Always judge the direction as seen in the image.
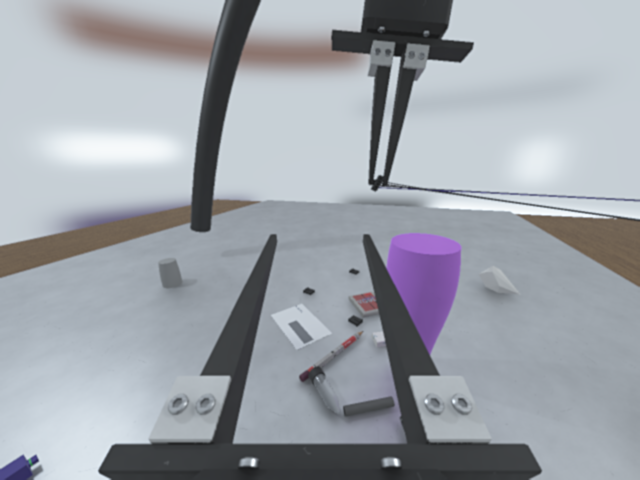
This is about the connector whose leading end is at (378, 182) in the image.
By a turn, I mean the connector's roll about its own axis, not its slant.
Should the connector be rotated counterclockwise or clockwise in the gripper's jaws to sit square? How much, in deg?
Counterclockwise, 21°
